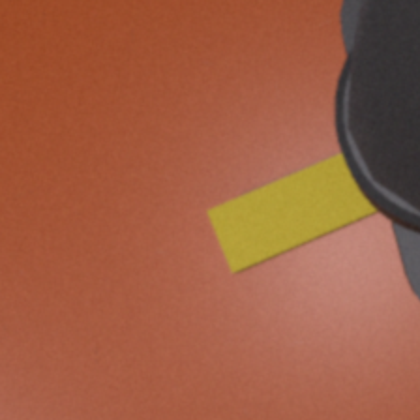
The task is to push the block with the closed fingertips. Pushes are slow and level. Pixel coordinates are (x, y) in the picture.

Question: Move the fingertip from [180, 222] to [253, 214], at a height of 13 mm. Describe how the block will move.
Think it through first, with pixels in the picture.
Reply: In the picture, it goes mostly right.
The center of mass is at [302, 208].
The push's line passes through the center of mass.
Pushing right, through the center of mass, slides it with almost no turn.
Answer: It slides along with almost no turn.
